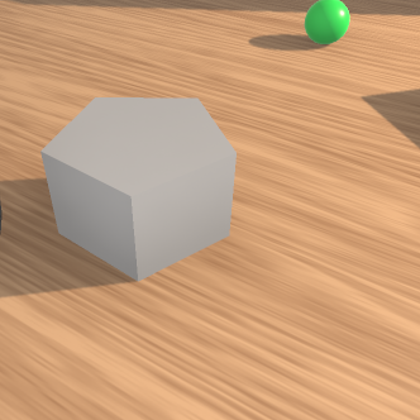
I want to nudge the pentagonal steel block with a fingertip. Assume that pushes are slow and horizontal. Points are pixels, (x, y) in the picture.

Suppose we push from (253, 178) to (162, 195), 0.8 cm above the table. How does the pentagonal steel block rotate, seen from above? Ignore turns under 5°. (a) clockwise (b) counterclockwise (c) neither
c
